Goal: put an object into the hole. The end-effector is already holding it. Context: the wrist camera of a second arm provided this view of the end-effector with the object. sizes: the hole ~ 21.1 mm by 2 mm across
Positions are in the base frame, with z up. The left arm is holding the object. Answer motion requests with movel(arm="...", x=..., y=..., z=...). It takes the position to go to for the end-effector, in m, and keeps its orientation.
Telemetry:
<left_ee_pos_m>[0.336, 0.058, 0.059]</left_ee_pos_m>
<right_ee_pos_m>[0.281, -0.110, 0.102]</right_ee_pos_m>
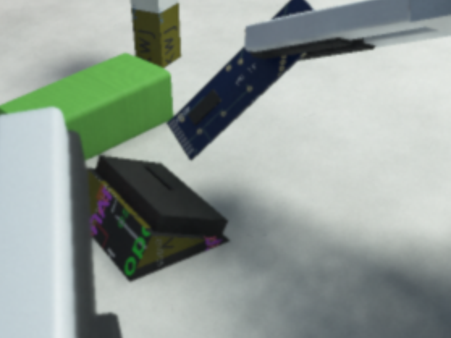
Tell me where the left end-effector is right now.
[0.336, 0.058, 0.059]
